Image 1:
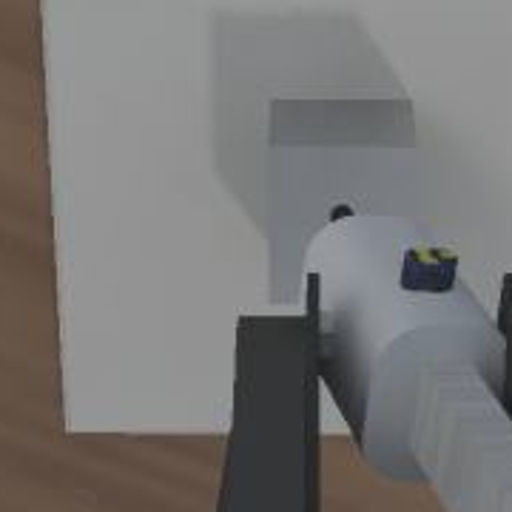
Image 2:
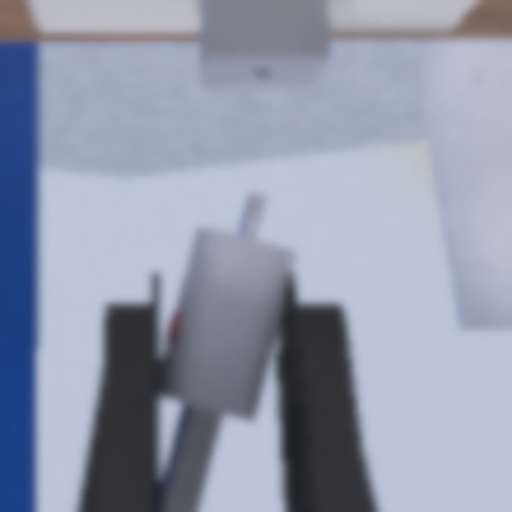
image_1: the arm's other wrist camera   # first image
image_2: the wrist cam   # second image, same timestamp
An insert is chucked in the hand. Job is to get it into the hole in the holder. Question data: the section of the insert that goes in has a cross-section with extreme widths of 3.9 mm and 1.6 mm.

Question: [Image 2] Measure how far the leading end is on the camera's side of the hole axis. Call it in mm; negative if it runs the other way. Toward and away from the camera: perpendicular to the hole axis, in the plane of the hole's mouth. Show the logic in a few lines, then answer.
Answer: Image 2: leading end at (257,195), hole at (261,73)
Image 1: leading end at (347,260), hole at (341,227)
Let g be the gap along the axis, d the offset away from image 2's camera, and s the offset to the right in image 2
s ≈ -0.6 mm
In image 2 it looks 12.9 mm out along the axis: 0.98 g + 0.21 d = 12.9
In image 1 it looks 2.6 mm out along the axis: 0.43 g - 0.9 d + 0.05 s = 2.6
Solving: g = 12.5 mm, d = 3.1 mm
Final answer: -3.1

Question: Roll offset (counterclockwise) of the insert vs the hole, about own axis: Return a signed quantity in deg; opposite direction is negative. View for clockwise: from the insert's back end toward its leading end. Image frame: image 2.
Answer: -8

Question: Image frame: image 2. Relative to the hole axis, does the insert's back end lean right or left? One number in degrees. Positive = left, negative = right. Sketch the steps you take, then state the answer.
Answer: Leading end at (257,195)
30 mm back along its center line: (185,474)
If it were straight, that would be at (262,485)
The difference has a component of 77.1 px left
At about 9.74 px/mm, that's 77.1 / 9.74 = 7.9 mm
Its back end leans asin(7.9 / 30) = 15° that way, so its leading end points right
Final answer: +15

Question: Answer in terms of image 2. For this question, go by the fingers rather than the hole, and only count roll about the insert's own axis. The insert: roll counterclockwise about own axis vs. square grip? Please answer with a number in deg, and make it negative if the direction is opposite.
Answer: -8

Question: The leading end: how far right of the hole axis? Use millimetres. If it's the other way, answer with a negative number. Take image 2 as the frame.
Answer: -0.6

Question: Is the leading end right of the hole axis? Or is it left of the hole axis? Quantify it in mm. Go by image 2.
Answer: 0.6 mm left
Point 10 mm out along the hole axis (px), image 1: (342,281)
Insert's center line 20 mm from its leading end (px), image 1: (426,384)
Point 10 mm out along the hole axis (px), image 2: (263,167)
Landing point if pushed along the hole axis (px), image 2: (256,79)
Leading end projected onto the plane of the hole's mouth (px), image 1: (346,193)

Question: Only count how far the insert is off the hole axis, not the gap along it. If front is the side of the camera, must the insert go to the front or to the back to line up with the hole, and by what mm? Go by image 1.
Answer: To the back, 3.1 mm.
